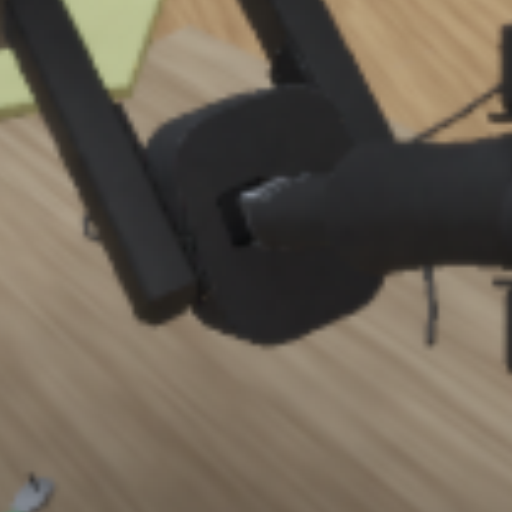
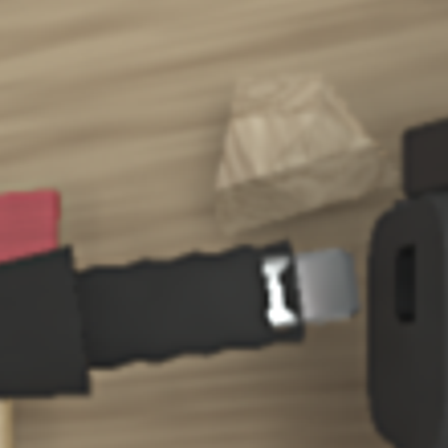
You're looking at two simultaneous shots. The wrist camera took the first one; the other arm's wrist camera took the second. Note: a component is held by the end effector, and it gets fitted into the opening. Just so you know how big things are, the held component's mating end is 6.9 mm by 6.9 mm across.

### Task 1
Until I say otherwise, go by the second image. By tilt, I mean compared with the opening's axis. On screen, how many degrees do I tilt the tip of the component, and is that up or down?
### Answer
8°, down

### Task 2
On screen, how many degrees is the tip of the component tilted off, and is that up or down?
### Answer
8°, up

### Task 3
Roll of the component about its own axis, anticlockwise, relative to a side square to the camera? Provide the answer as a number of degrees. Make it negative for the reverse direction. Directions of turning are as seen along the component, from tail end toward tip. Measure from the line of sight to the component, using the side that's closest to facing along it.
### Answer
+3
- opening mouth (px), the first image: [250, 212]
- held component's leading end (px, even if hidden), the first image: [266, 213]
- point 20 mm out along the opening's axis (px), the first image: [311, 217]
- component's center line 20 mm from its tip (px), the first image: [350, 209]
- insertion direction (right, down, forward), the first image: [-0.30, -0.04, 0.95]
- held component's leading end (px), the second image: [350, 283]
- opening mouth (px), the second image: [405, 283]
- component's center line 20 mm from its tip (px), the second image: [148, 311]
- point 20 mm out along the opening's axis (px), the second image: [202, 283]
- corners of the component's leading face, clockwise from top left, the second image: [340, 258], [352, 251], [360, 310], [348, 314]
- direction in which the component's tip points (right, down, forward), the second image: [0.99, -0.14, 0.04]
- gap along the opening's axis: 5.5 mm
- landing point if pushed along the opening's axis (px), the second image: [405, 283]
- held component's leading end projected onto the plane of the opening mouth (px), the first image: [250, 212]
